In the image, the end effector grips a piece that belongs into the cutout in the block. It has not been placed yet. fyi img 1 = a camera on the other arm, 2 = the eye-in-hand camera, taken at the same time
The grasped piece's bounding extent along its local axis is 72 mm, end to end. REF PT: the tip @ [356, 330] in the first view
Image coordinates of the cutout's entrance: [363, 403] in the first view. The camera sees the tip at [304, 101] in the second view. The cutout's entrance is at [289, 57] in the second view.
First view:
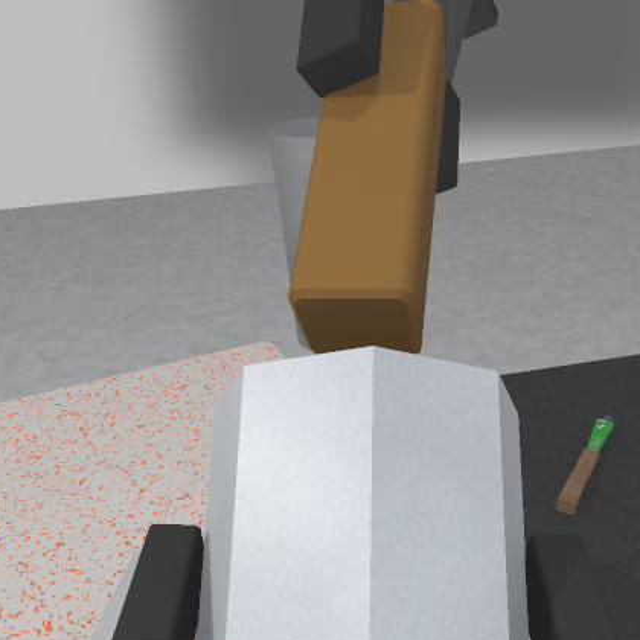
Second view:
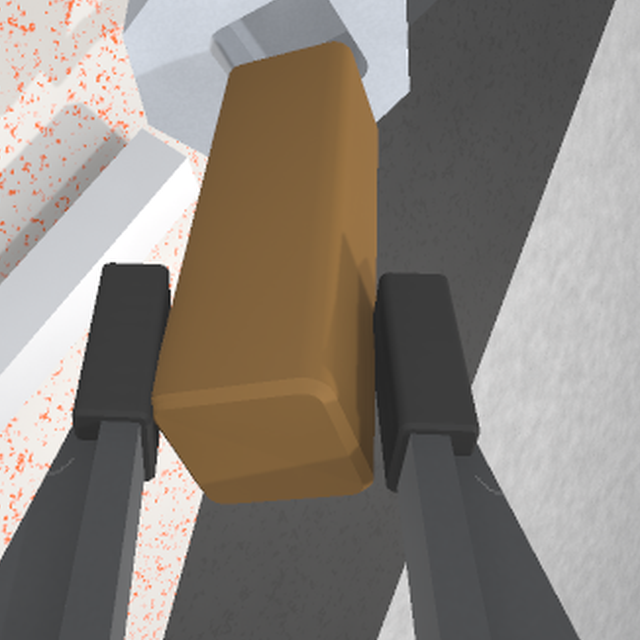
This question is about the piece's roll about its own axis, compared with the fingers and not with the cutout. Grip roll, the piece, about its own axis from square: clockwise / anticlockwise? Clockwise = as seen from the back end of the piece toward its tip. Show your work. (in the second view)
Across its tip, its midline runs from [251, 113] to [358, 88]
Square in the fingers, that would run from [248, 96] to [360, 106]
So it's rolled about 22° anticlockwise
So: Anticlockwise
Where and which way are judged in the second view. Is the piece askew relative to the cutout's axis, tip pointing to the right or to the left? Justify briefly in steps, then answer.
Tip at [304, 101]
50 mm back along its center line: [278, 310]
If it were straight, that would be at [324, 322]
The difference has a component of 44.8 px to the left
At about 7.39 px/mm, that's 44.8 / 7.39 = 6.1 mm
Its back end leans asin(6.1 / 50) = 7° that way, so its tip points to the right
So: Right
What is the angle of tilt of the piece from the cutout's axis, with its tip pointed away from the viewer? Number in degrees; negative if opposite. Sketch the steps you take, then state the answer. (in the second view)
Tip at [304, 101]
50 mm back along its center line: [278, 310]
If it were straight, that would be at [324, 322]
The difference has a component of 12.0 px toward the viewer
At about 4.67 px/mm, that's 12.0 / 4.67 = 2.6 mm
Its back end leans asin(2.6 / 50) = 3° that way, so its tip points away from the viewer
So: 3
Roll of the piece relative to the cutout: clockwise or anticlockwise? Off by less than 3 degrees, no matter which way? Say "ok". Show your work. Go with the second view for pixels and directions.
Across its tip, its midline runs from [251, 113] to [358, 88]
Matched to the cutout, that would run from [256, 121] to [354, 80]
So it's rolled about 11° clockwise
So: Clockwise
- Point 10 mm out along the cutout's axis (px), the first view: [364, 352]
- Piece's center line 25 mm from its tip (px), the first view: [371, 220]
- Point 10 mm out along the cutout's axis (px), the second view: [291, 88]
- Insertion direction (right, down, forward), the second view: [0.02, -0.68, 0.74]
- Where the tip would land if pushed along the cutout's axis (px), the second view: [300, 58]
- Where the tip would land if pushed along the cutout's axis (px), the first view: [355, 400]
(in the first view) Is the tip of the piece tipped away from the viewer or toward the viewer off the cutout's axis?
Toward
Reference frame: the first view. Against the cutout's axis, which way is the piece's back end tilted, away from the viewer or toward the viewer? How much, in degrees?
Away, 5 degrees
